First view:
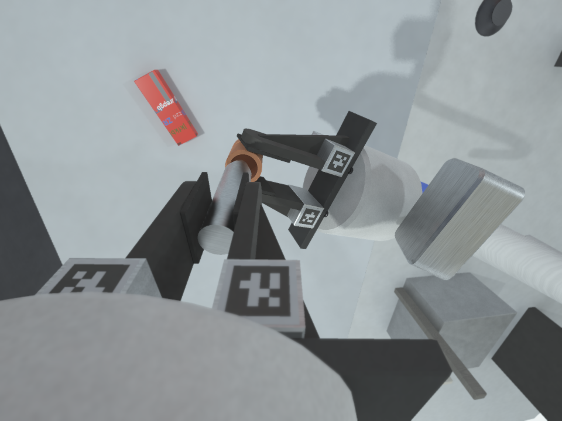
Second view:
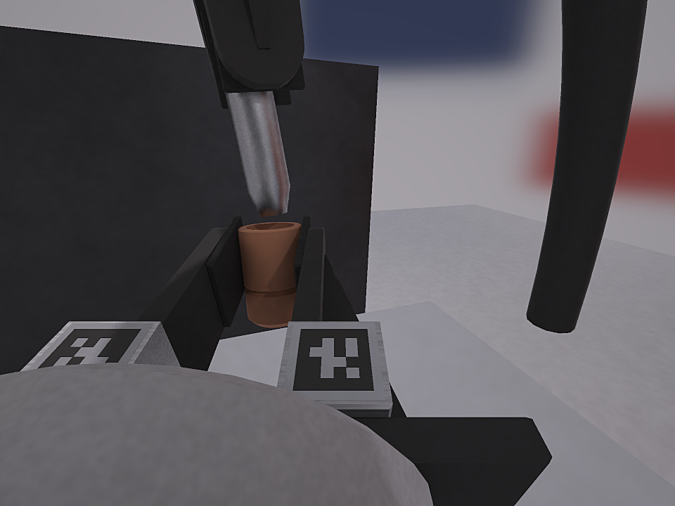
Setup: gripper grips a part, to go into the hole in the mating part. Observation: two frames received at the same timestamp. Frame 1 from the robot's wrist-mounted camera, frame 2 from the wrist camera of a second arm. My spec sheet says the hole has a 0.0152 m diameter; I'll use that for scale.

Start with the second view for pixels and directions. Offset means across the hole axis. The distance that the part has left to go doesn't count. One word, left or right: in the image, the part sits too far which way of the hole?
right
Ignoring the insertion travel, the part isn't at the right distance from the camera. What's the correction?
Bring it closer to the camera.
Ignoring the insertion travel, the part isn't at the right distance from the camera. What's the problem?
It's too far from the camera.
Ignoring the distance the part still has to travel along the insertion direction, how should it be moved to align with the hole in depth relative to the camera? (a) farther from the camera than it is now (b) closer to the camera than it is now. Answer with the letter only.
b
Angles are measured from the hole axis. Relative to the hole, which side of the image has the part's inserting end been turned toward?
Right
